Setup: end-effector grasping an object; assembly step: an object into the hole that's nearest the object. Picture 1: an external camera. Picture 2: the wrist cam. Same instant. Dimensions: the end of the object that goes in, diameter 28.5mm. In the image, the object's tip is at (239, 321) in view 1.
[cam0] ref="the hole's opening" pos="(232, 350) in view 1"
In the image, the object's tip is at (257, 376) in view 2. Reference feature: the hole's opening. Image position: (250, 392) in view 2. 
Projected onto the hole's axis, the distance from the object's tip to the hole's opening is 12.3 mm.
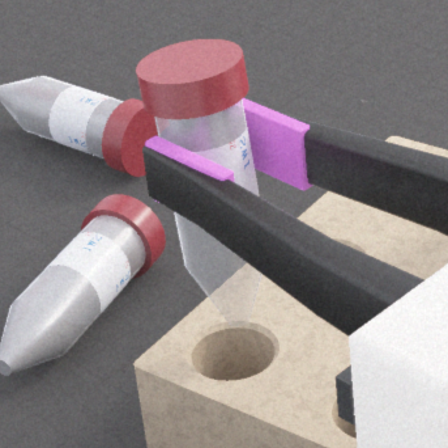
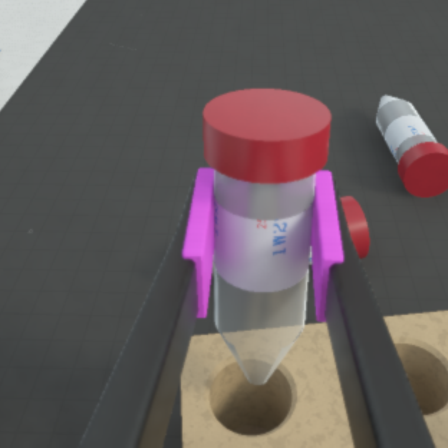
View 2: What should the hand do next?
Swing the object's rear end 6 degrees towards the camera, pivoting on its leading end. Move the object 2.3 mm left and 2.6 mm away from the camera. Then guide it straight in.
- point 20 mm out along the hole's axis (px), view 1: (226, 303)
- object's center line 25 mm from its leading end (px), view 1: (226, 257)
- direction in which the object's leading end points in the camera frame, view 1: [0.17, 0.91, 0.39]
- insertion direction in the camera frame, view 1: [0.10, 0.88, 0.47]
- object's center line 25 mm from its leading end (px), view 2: (259, 318)
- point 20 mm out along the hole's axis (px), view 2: (251, 354)
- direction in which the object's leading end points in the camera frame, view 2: [-0.02, 0.92, 0.40]
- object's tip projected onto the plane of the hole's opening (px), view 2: (257, 399)
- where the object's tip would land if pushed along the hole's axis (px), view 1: (242, 349)

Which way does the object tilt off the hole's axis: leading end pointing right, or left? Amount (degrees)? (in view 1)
right, 4 degrees

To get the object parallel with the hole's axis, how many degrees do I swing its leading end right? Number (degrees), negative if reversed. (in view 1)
-4
